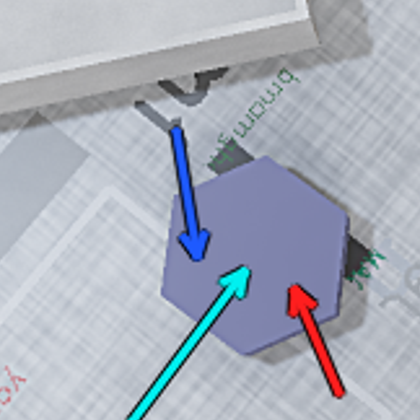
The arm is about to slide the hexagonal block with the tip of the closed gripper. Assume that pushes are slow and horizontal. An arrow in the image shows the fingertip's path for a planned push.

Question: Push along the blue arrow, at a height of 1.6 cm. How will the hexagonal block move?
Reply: It slides, and turns counterclockwise by about 20° (seen from above).
